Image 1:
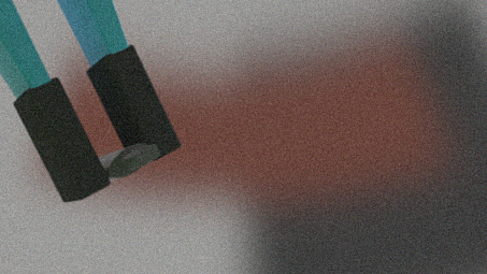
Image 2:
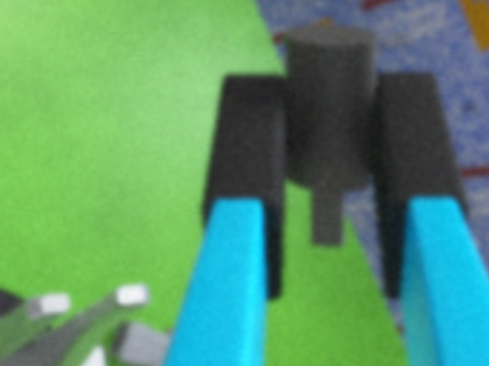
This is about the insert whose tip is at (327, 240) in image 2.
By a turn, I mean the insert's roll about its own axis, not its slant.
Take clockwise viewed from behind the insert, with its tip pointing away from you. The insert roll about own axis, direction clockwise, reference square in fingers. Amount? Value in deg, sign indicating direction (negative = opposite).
7.1
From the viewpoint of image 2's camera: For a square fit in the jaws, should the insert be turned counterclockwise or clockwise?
counterclockwise
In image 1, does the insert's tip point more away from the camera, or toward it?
toward
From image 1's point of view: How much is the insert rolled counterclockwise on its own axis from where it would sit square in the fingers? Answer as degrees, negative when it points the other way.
7.1
